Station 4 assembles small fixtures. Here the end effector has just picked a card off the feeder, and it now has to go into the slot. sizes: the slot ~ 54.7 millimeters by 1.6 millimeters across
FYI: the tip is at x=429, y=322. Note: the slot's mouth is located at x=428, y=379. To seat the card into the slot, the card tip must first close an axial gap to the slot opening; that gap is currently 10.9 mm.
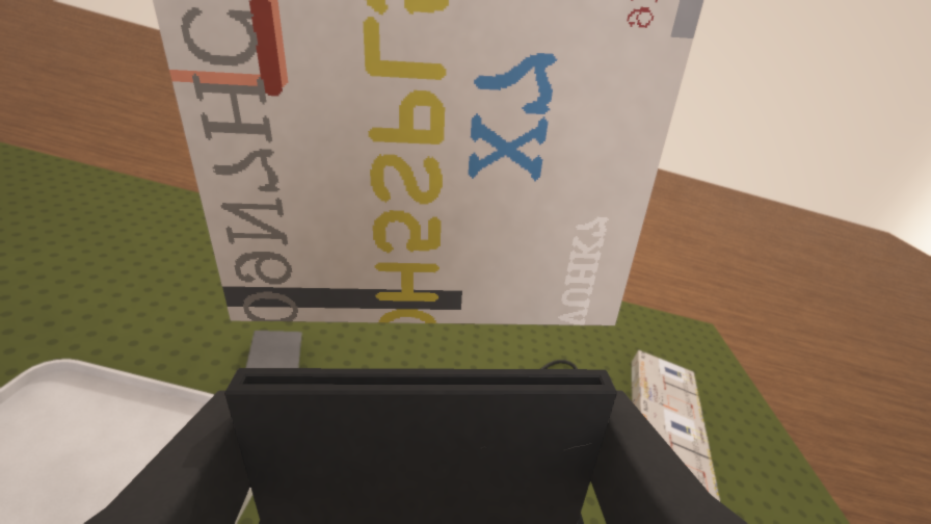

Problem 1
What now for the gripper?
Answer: It's lined up and straight, so slide it straight in.
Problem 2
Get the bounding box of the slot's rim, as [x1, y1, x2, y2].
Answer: [246, 375, 598, 383]
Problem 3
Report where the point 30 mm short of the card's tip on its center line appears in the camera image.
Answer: x=434, y=101
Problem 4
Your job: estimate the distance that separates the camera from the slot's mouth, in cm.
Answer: 7.2 cm
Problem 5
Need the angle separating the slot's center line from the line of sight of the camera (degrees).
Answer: 46 degrees
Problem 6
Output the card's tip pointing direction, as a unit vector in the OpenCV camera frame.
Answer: [-0.06, 0.87, 0.49]
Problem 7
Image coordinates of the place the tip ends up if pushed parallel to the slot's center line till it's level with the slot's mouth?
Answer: x=428, y=379
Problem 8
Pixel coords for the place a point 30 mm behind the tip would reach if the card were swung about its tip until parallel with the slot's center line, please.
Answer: x=434, y=101
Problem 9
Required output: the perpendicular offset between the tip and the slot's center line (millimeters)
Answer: 0.0 mm
